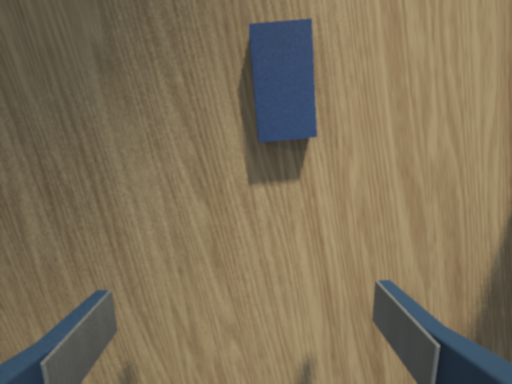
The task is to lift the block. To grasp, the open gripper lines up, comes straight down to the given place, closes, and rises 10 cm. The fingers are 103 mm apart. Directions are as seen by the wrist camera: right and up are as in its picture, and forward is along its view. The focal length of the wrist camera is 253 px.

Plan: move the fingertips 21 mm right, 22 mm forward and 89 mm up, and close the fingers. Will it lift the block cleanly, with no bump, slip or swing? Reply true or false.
true

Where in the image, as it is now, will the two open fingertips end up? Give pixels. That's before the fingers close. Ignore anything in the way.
(184, 104) and (394, 101)
